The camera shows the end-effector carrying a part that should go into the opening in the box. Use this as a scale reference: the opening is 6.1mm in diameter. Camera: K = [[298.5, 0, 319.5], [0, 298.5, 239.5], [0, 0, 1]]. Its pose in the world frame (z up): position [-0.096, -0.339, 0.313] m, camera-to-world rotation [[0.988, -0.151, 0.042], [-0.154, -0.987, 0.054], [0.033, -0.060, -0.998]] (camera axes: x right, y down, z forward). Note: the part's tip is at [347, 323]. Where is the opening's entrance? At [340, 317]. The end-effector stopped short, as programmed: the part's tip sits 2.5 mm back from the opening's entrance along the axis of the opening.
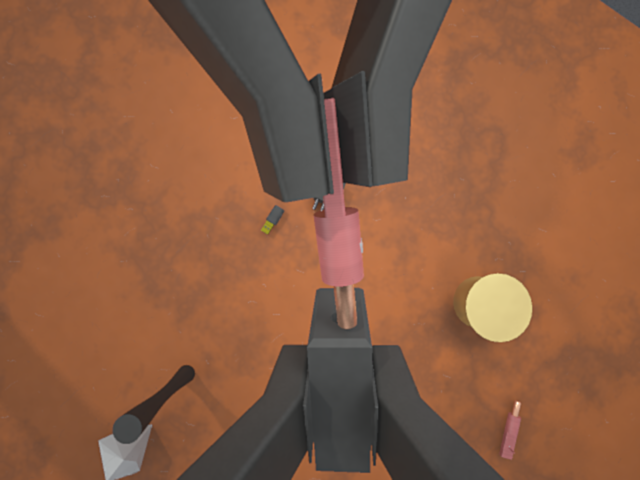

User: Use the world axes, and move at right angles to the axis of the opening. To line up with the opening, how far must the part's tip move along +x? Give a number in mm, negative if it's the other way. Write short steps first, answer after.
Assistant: Move right ≈ -1.9 mm, along [0.98, -0.14, 0.11]
Move farther from the camera ≈ 6.6 mm, along [0.15, 0.36, -0.92]
x: -1.9 × 0.98 + 6.6 × 0.15 = -0.9 mm
Final answer: -0.9
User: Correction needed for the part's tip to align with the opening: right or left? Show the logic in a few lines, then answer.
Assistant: Leading end at [347, 323], opening at [340, 317]
Gap along the axis ≈ 2.5 mm
Pushed straight in, it lands at [347, 330]
Its miss has a component of 6.7 px right
Scale that way ≈ 3.47 px/mm
Offset = 6.7 / 3.47 = 1.9 mm
Final answer: left
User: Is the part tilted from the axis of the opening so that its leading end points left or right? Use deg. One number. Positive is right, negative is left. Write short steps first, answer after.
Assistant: Leading end at [347, 323]
30 mm back along its center line: [336, 218]
If it were straight, that would be at [345, 218]
The difference has a component of 9.5 px left
At about 4.11 px/mm, that's 9.5 / 4.11 = 2.3 mm
Its tail end leans asin(2.3 / 30) = 4° that way, so its leading end points right
Final answer: +4
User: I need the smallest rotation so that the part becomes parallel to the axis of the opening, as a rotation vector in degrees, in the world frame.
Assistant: [2, 1, -4]
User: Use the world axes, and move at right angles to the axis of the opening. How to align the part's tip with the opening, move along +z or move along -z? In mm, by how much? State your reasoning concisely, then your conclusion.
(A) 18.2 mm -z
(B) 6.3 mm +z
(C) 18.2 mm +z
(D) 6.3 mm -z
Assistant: Move right ≈ -1.9 mm, along [0.98, -0.14, 0.11]
Move farther from the camera ≈ 6.6 mm, along [0.15, 0.36, -0.92]
z: -1.9 × 0.11 + 6.6 × -0.92 = -6.3 mm
Final answer: D
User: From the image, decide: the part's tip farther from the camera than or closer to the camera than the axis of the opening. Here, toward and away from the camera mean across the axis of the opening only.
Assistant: closer
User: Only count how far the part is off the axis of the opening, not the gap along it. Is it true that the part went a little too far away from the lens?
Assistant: No
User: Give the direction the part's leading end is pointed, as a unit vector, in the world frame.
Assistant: [-0.01, -0.93, -0.35]
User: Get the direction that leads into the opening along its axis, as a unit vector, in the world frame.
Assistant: [-0.09, -0.92, -0.38]
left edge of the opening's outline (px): [330, 317]
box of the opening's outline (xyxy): [330, 311, 350, 323]
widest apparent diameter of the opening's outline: 20 px
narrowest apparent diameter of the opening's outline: 12 px
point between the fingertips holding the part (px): [330, 186]
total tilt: 5°
